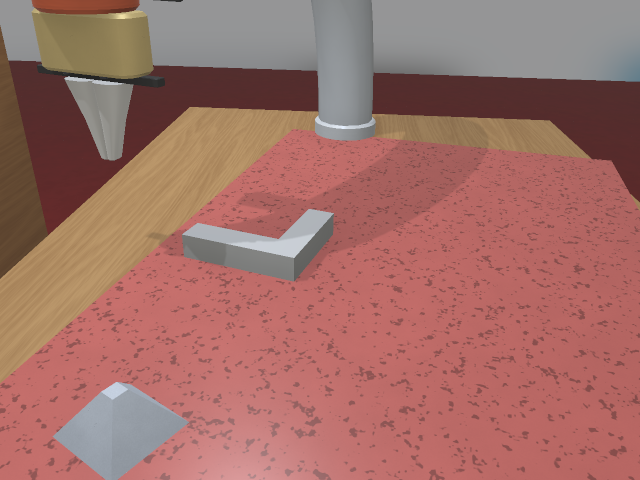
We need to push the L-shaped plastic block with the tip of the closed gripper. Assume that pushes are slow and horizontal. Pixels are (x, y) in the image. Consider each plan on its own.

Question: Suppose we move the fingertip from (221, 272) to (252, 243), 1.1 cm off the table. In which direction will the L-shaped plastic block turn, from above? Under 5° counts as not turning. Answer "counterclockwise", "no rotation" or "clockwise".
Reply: clockwise

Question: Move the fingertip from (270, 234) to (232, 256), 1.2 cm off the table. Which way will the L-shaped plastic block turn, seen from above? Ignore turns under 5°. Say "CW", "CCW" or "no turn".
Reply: CCW

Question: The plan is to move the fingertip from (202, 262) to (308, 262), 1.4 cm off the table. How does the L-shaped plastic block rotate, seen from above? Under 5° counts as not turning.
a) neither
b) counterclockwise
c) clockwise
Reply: b
